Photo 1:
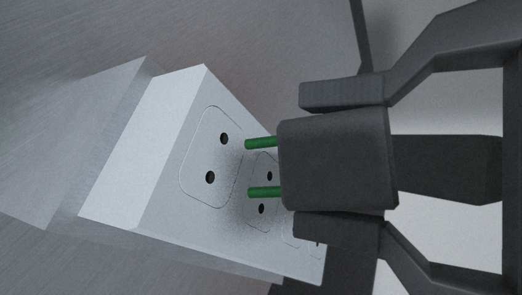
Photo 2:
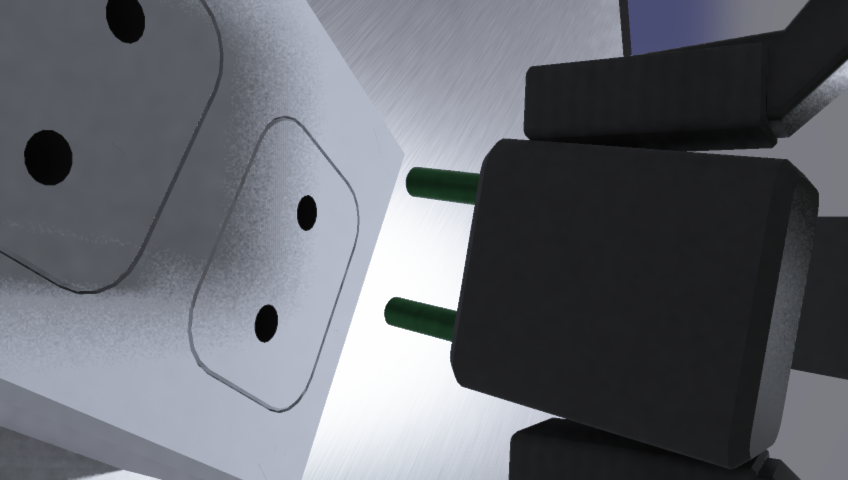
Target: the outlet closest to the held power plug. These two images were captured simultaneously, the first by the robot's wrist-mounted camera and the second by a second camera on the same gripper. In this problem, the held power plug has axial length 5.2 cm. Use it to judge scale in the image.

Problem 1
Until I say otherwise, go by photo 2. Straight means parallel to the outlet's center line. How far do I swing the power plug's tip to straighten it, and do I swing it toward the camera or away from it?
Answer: 10°, toward the camera
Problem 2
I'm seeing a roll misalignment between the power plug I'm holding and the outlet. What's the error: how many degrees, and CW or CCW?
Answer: 25° CCW
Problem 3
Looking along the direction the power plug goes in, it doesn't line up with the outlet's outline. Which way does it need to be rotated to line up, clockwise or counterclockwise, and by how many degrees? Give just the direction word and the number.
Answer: clockwise 25
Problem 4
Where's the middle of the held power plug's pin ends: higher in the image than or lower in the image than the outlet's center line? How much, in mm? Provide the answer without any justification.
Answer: 4.4 mm higher
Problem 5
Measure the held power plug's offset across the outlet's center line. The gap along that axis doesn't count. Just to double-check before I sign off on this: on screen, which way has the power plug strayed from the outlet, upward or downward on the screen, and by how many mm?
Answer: Upward, 4.4 mm
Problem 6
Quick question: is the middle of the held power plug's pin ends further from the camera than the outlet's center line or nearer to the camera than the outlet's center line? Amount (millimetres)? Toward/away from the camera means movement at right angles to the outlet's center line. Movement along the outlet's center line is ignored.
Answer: 2.0 mm further
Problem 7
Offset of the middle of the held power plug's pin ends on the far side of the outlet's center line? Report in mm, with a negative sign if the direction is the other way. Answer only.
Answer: 2.0
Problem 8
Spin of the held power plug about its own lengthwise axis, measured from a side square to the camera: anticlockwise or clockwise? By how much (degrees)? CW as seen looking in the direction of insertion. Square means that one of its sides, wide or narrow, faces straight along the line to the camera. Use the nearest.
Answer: 2° anticlockwise
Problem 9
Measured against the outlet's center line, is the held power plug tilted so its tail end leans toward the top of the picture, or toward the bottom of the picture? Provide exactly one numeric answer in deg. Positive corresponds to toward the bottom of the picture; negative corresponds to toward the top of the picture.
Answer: 5
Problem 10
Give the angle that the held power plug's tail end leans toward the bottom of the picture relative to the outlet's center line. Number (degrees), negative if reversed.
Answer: 5
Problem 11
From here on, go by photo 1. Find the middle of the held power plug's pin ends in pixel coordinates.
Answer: [247, 168]
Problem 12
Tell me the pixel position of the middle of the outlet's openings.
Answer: [217, 157]
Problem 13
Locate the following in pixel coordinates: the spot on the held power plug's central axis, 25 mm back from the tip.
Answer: [309, 163]
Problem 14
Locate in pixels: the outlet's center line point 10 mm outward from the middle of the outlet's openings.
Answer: [234, 157]
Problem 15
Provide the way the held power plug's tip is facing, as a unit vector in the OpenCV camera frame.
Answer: [-0.91, 0.11, 0.40]
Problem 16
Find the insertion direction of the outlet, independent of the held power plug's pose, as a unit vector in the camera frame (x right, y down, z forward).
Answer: [-0.83, 0.02, 0.56]
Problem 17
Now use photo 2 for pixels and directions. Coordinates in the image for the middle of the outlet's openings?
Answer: [287, 266]
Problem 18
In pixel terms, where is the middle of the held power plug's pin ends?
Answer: [401, 246]
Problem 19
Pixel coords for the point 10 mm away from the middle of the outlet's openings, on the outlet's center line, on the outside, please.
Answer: [343, 271]
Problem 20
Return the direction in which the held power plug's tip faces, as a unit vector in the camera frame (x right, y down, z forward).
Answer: [-0.80, -0.14, 0.58]
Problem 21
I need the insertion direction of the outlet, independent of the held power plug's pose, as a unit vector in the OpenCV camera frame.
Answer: [-0.90, -0.06, 0.43]
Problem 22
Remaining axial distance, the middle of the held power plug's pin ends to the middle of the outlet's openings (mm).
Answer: 18.2 mm
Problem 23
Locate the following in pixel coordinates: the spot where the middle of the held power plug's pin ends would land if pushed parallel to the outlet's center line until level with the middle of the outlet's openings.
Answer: [297, 238]
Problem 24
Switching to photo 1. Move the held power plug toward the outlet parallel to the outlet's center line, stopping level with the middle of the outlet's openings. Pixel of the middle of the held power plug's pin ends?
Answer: [213, 167]
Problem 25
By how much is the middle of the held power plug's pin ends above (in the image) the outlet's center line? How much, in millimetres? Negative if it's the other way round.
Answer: -4.4
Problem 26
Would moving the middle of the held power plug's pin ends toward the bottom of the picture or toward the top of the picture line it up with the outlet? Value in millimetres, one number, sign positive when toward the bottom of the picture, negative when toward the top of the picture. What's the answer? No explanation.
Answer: -4.4
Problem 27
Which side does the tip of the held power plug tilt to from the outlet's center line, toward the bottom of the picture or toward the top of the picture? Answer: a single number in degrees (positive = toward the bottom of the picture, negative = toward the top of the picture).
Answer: 6
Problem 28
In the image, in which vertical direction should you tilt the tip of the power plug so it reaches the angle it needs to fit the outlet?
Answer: Up
